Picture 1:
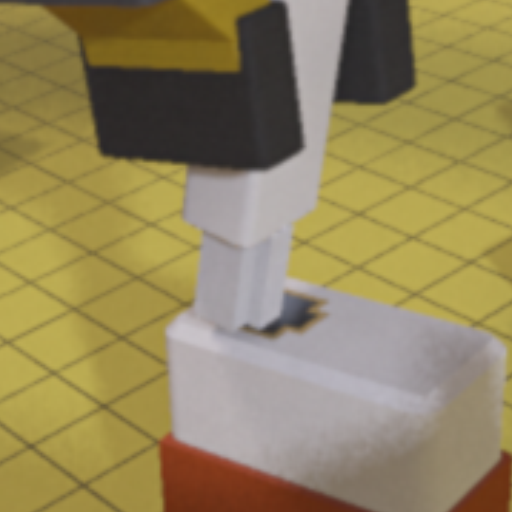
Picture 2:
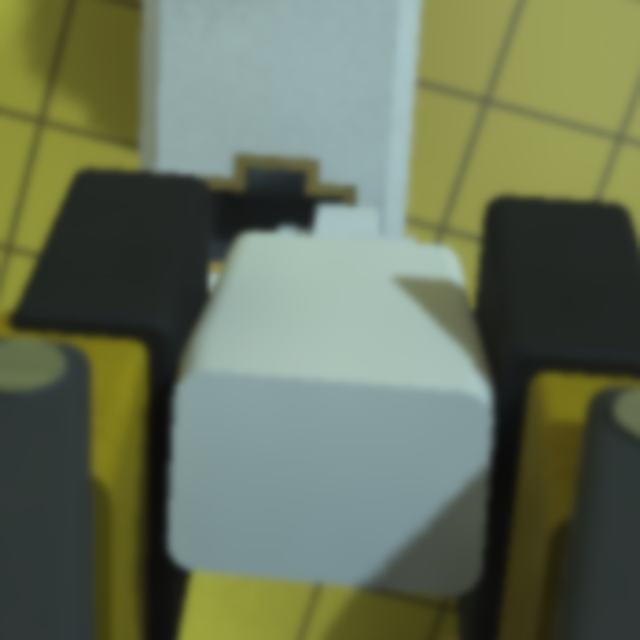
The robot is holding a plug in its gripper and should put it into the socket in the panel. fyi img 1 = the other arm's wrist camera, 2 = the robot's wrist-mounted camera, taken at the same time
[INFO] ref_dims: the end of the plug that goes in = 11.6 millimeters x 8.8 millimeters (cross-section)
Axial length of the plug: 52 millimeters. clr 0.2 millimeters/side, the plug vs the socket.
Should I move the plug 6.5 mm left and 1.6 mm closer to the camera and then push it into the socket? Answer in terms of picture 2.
Not yet. Tilt the plug's tail end 10.0 deg farther from the camera, pivoting on its tip. Then make that move, and guide it straight in.
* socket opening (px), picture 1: (276, 312)
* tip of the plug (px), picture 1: (237, 308)
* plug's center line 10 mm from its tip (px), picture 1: (245, 246)
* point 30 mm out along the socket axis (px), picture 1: (270, 113)
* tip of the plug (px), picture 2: (344, 269)
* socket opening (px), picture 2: (273, 229)
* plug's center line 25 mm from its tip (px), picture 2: (338, 345)
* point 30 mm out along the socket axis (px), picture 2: (243, 384)
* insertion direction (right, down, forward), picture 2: [0.12, -0.29, 0.95]
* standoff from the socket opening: 3.0 mm
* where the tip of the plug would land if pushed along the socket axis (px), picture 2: (345, 256)
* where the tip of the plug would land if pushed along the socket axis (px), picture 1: (238, 327)

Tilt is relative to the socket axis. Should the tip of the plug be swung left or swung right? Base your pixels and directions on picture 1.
It should be swung right.

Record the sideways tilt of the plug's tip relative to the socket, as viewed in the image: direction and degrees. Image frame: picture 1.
Left, 8.2°
